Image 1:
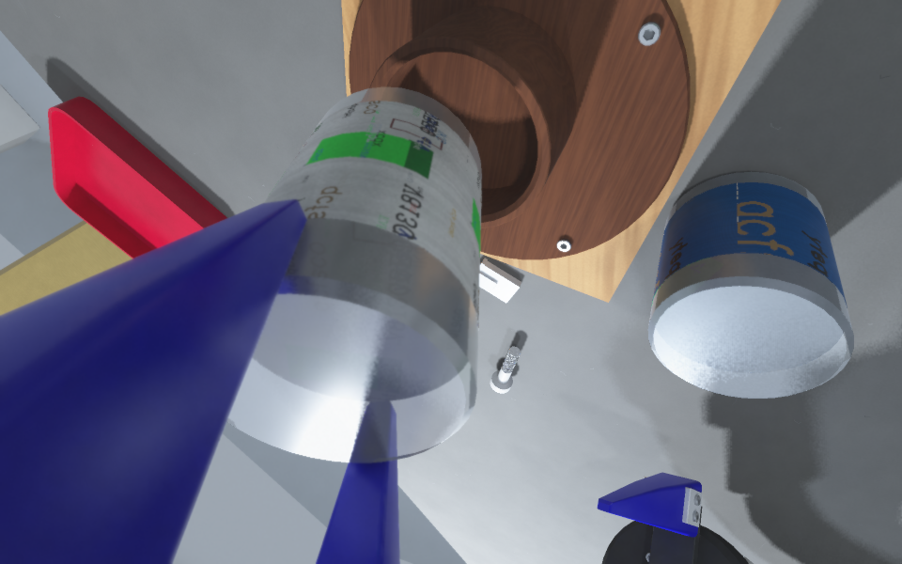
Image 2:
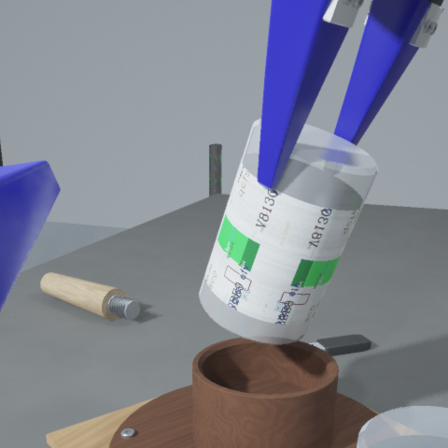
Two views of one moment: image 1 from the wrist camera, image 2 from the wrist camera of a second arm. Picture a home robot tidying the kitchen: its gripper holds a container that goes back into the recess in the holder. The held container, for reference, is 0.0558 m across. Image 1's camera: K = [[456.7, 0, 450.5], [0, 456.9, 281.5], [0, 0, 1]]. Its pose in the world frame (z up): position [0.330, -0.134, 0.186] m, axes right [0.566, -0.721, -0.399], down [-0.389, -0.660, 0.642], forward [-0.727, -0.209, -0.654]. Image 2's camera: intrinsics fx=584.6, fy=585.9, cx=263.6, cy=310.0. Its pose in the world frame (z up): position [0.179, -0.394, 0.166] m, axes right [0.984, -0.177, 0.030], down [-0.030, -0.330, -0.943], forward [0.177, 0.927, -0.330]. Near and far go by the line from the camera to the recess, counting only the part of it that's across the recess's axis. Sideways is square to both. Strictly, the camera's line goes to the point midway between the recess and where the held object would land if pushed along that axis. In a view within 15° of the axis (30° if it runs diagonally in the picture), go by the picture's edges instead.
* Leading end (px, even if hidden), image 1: (397, 172)
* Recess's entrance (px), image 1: (452, 146)
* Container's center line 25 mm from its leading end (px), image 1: (384, 213)
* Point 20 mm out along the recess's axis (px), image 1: (428, 173)
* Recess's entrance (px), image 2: (265, 363)
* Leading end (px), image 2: (253, 311)
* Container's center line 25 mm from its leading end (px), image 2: (270, 268)
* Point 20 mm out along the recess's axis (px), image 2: (266, 325)
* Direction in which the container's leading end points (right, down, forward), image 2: [-0.32, 0.82, 0.48]
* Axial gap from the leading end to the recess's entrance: 24.1 mm
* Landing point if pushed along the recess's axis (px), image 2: (252, 357)
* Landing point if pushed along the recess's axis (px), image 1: (428, 139)
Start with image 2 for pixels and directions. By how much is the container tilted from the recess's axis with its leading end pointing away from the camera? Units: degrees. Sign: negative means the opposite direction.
11
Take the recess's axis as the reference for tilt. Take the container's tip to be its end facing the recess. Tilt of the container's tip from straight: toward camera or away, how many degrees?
Away, 11°
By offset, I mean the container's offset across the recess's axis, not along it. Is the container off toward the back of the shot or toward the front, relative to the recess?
Toward the back
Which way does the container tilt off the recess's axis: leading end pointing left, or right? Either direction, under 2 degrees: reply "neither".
Left
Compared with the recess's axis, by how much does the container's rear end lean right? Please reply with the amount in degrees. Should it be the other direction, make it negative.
17
